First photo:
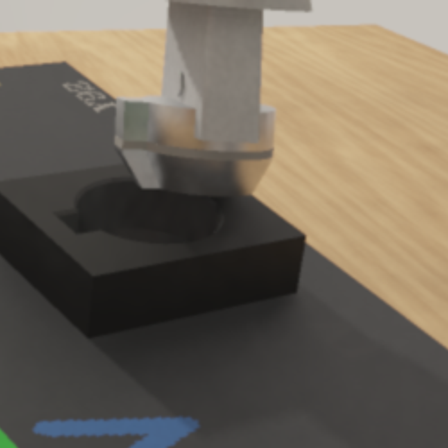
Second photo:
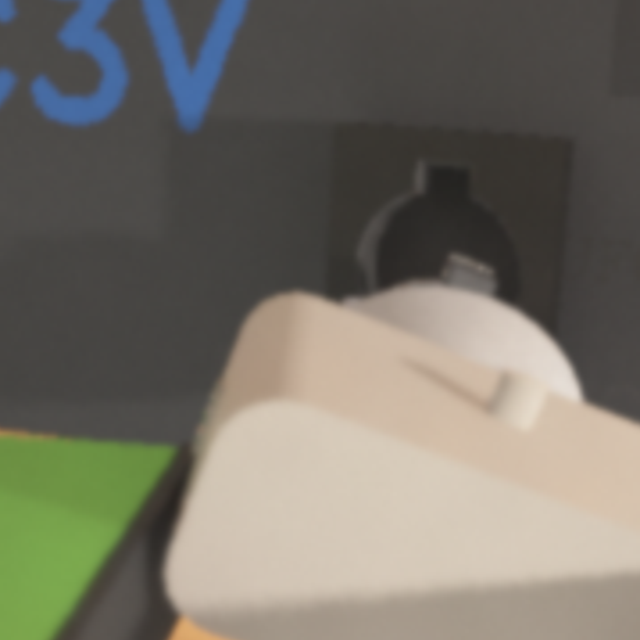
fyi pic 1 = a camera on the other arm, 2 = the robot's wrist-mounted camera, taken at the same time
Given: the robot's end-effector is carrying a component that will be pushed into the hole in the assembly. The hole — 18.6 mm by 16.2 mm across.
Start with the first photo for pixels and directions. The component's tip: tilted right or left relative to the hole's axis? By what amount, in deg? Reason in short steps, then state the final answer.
Tip at (204, 187)
10 mm back along its center line: (209, 100)
If it were straight, that would be at (214, 106)
The difference has a component of 5.5 px left
At about 8.94 px/mm, that's 5.5 / 8.94 = 0.6 mm
Its rear end leans asin(0.6 / 10) = 3° that way, so its tip points right
Answer: Right, 3 degrees
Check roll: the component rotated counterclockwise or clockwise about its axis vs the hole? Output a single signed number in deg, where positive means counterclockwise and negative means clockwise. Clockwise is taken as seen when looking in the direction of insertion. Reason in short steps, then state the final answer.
Across its tip, its midline runs from (147, 186) to (259, 189)
Matched to the hole, that would run from (155, 189) to (250, 186)
So it's rolled about 20° clockwise
Answer: -20
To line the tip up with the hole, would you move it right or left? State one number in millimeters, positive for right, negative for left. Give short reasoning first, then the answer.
Tip at (204, 187), hole at (149, 209)
Gap along the axis ≈ 1.8 mm
Pushed straight in, it lands at (202, 201)
Its miss has a component of 51.5 px right
Scale that way ≈ 8.8 px/mm
Offset = 51.5 / 8.8 = 5.9 mm
Answer: -5.9
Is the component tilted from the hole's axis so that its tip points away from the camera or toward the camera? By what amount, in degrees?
Toward, 16 degrees
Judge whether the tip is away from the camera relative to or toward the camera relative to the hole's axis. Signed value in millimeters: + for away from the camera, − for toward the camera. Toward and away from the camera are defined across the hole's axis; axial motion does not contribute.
3.8
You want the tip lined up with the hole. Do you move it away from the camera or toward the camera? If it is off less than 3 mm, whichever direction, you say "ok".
Toward
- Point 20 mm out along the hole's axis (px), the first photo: (167, 39)
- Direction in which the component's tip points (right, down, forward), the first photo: [-0.09, 0.95, 0.29]
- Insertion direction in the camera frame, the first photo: [-0.18, 0.82, 0.54]
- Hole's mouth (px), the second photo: (438, 274)
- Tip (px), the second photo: (426, 346)
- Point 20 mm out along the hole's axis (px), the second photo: (391, 297)
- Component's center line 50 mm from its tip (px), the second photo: (469, 561)
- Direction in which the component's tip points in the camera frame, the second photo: [-0.06, -0.35, 0.94]
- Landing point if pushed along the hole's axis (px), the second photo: (430, 343)
